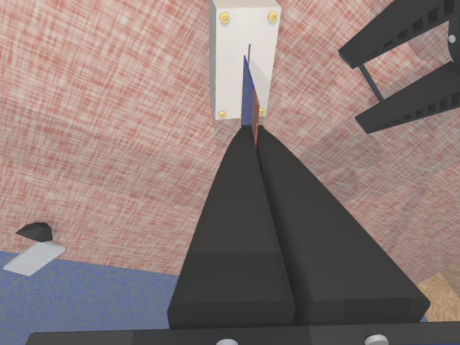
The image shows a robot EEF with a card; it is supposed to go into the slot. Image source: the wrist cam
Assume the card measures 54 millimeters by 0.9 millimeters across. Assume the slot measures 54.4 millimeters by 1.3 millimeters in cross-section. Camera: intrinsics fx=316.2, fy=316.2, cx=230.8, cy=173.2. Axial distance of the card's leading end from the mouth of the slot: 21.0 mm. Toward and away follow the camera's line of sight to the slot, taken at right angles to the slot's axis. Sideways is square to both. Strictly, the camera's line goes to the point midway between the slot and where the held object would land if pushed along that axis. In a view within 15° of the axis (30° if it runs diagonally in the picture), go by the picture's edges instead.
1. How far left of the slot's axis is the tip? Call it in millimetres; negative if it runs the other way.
7.0
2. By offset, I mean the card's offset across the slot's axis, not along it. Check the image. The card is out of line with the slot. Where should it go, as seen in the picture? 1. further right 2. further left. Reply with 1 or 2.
1
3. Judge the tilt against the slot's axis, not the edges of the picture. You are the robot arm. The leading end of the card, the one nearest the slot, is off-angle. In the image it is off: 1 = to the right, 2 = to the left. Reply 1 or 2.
1
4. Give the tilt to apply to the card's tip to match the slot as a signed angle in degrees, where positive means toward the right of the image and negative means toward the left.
-4°
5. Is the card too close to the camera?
Yes.
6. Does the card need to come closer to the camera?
No.
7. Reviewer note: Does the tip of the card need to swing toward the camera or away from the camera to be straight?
The tip needs to swing 13° toward the camera.
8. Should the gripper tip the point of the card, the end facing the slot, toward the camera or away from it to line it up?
Toward the camera
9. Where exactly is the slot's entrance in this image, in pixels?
(246, 79)
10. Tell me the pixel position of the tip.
(242, 93)
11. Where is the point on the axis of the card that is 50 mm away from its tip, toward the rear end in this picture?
(248, 124)
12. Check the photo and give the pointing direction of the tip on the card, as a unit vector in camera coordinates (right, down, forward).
[-0.04, -0.57, 0.82]
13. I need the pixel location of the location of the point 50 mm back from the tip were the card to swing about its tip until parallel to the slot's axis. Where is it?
(259, 136)
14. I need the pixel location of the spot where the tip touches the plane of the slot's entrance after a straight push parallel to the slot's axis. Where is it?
(237, 79)
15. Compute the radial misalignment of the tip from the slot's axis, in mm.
7.8 mm
